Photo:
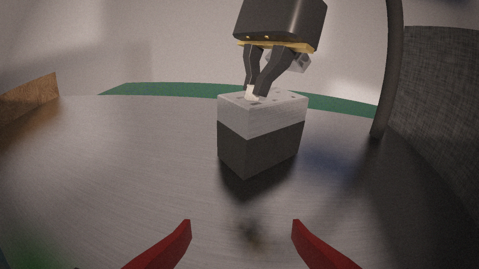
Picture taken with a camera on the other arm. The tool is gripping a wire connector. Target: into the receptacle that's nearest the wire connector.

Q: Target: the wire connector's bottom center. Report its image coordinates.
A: (251, 99)
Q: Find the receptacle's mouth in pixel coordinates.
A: (255, 103)
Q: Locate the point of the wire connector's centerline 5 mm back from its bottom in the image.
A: (252, 95)
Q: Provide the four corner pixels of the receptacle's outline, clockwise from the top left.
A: (249, 103), (258, 102), (262, 103), (252, 105)
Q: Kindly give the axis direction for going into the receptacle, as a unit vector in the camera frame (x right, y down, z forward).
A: [-0.05, 0.88, 0.46]
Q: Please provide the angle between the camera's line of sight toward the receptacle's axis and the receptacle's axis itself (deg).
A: 72 deg
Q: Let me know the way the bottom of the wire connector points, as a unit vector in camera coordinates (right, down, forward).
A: [-0.24, 0.84, 0.49]
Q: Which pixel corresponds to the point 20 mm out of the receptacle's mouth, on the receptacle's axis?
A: (257, 88)
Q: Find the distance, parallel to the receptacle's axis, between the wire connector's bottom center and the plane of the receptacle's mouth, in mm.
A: 6.8 mm
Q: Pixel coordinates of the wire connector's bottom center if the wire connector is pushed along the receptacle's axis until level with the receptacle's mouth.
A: (250, 105)
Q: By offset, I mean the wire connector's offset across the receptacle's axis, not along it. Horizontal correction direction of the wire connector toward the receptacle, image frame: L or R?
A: R
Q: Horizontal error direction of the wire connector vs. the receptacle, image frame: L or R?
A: L
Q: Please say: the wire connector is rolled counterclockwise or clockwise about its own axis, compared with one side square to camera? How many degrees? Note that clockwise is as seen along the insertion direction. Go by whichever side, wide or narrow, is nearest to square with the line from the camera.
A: Can't tell exactly from this view: probably between 10 deg counterclockwise and 46 deg counterclockwise. I'd look again from closer, or from another side.
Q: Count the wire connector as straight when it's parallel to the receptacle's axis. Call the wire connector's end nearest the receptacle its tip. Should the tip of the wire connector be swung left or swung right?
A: It should be swung right.
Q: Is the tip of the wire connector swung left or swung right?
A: It's swung left.
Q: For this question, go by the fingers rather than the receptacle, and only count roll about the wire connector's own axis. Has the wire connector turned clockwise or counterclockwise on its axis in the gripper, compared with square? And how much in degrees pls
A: Hard to tell from this view: probably between 16 deg clockwise and 20 deg counterclockwise. A closer look or another angle would help.
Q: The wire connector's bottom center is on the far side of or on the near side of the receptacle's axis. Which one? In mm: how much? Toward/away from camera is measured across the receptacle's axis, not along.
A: Hard to tell from this view: somewhere between 12.0 mm to the near side and 6.0 mm to the far side. A closer look or another angle would help.
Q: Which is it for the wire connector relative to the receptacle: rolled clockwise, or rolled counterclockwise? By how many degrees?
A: Unclear from this view: somewhere between 27 deg clockwise and 9 deg counterclockwise. I'd look again from closer, or from another side.
